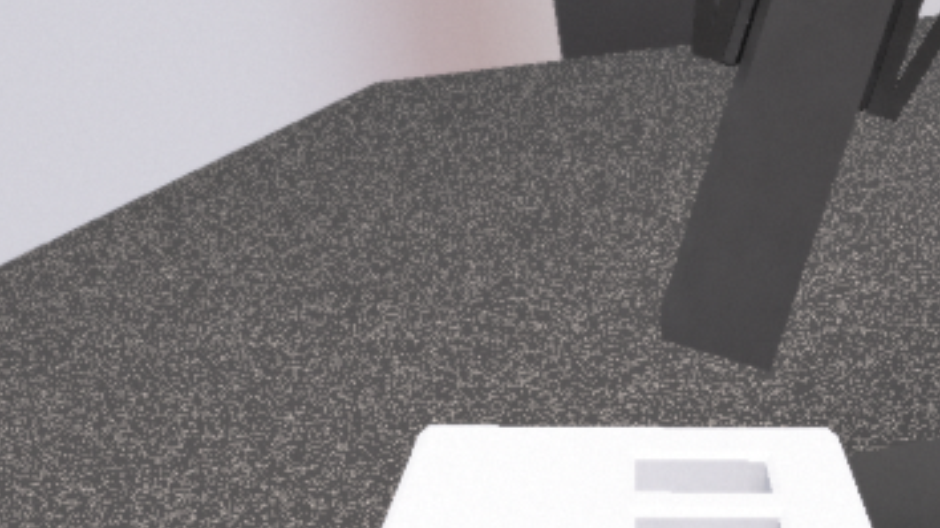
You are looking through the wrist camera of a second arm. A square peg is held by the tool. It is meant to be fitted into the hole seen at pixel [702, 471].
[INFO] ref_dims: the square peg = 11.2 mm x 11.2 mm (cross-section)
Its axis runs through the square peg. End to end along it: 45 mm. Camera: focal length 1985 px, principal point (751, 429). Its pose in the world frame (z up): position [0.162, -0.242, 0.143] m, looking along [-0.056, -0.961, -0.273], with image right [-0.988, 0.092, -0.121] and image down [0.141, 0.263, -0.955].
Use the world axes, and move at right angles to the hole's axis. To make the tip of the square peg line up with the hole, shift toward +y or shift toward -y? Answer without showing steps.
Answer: +y
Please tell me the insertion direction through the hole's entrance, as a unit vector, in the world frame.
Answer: [0.15, 0.00, -0.99]
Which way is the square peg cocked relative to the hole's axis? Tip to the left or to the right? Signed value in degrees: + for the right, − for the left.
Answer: -16.6
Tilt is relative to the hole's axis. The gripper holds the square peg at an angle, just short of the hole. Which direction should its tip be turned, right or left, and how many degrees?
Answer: Right, 16.6 degrees
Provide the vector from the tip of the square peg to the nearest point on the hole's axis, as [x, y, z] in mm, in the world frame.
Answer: [3.6, 36.8, 0.5]
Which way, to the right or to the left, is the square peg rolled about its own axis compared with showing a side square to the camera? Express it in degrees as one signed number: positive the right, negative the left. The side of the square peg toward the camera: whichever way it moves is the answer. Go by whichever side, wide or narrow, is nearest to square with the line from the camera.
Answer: 7.6
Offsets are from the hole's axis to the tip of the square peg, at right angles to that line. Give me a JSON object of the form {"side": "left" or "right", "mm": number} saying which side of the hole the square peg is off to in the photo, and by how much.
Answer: {"side": "right", "mm": 0.8}
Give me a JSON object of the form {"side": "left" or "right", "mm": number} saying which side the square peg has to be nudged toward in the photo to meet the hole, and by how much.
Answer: {"side": "left", "mm": 0.8}
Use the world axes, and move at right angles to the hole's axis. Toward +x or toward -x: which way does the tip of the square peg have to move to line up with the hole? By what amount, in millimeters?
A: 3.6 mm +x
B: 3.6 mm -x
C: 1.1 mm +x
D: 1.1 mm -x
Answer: A
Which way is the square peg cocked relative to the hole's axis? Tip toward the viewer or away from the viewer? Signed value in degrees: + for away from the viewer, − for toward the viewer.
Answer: -0.6
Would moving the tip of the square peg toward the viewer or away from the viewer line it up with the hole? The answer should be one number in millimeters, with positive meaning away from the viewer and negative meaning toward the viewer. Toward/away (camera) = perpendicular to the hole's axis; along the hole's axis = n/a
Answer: -36.9
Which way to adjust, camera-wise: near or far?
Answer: Near.
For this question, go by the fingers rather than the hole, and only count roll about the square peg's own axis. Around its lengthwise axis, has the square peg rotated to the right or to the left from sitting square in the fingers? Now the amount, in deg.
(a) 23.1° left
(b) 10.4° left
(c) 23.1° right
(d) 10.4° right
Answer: d
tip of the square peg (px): (713, 342)
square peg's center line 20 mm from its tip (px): (774, 155)
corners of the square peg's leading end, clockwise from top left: (658, 315), (760, 345), (770, 371), (663, 339)
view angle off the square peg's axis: 78.5°
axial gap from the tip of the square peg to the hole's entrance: 2.8 mm
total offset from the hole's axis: 36.9 mm
